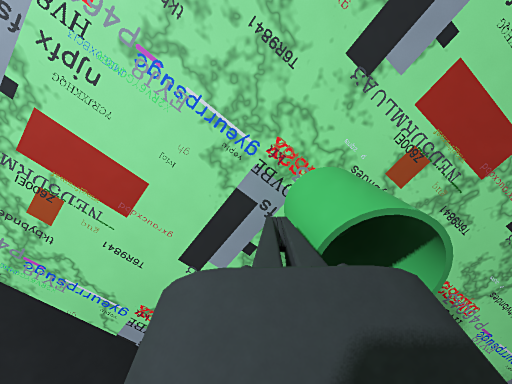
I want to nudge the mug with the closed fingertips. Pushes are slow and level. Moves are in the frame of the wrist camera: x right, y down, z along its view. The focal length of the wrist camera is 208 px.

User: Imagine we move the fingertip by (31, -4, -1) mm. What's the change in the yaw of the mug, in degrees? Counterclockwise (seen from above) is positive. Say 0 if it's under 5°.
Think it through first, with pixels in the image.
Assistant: The push goes from (276, 219) to (325, 212).
In the image, it goes mostly right.
The center of mass is at (340, 233). Projected to the push's height, it's at (352, 248).
The push's line passes above the center of mass.
Pushing right, above the center of mass, turns it clockwise.
Answer: -18

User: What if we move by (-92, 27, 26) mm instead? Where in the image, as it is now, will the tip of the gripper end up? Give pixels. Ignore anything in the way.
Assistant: (151, 250)

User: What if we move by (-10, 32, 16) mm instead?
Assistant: (259, 261)

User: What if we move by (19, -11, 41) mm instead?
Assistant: (294, 199)

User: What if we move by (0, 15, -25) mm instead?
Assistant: (280, 255)

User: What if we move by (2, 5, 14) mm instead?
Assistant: (277, 223)

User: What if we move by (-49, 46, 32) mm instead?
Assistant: (210, 272)

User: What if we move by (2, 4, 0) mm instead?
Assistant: (279, 224)
